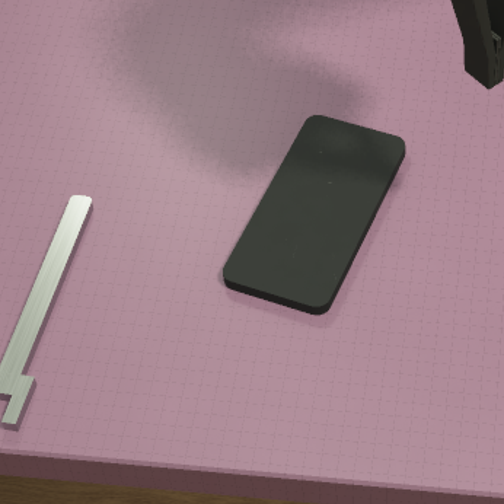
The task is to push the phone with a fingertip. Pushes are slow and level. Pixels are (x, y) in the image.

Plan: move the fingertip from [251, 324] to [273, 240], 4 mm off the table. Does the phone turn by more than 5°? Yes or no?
Yes
